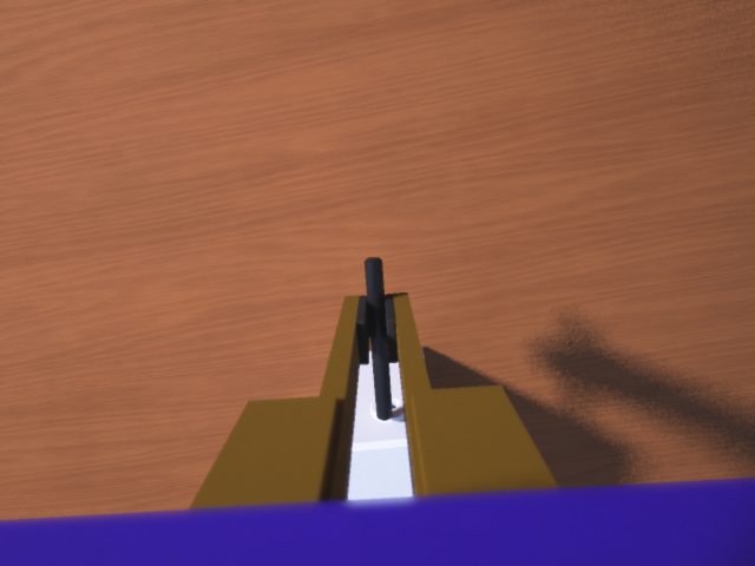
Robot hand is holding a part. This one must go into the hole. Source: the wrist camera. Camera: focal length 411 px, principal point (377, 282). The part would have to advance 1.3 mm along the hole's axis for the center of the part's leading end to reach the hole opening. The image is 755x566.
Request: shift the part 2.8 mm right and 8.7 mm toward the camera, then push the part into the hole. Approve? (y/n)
No. That move goes the wrong way. Tilt the part's rear end 4° left and 3° toward the camera, pivoting on its tip. Move the part 2.8 mm right and 8.7 mm away from the camera. Then push it straight in.

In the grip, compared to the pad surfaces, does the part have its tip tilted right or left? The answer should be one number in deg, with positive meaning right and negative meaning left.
0

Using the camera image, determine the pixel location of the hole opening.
(391, 403)

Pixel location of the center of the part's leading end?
(384, 417)

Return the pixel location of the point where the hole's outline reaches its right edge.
(399, 402)

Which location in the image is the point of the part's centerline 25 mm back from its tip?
(379, 346)

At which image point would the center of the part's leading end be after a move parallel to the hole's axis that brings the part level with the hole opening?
(385, 420)

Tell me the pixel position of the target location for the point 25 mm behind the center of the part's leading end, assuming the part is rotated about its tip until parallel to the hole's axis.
(373, 349)

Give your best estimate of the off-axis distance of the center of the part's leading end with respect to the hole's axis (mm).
9.2
